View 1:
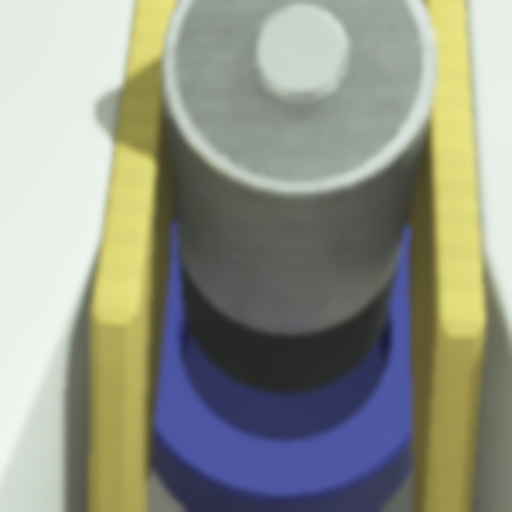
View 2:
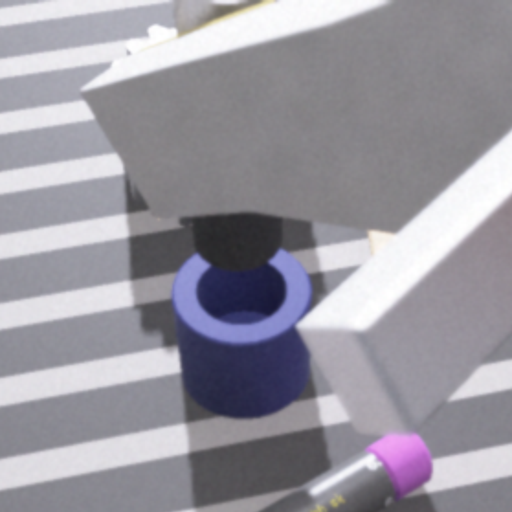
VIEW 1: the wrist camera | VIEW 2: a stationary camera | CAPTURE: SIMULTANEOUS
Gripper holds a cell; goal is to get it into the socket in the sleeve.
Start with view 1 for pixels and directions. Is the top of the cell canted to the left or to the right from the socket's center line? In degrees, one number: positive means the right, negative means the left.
0
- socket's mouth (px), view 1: [285, 330]
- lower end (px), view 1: [286, 288]
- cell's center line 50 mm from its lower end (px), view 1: [299, 57]
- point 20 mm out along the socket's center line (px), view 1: [287, 261]
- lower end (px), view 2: [237, 240]
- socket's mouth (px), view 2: [241, 290]
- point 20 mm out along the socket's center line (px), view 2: [237, 203]
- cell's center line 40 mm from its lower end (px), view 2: [228, 31]
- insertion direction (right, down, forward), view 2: [-0.01, 0.58, 0.82]
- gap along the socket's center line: 11.7 mm
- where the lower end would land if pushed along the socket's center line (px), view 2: [240, 289]
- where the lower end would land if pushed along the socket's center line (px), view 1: [284, 327]
